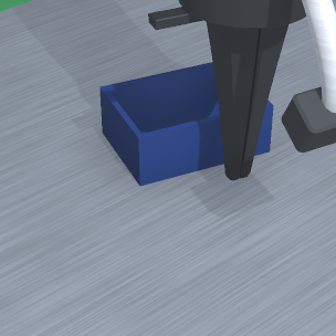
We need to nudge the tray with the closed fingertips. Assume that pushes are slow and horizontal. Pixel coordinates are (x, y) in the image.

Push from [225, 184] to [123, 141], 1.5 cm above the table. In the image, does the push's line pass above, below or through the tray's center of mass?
Below it

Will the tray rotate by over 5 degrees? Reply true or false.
true
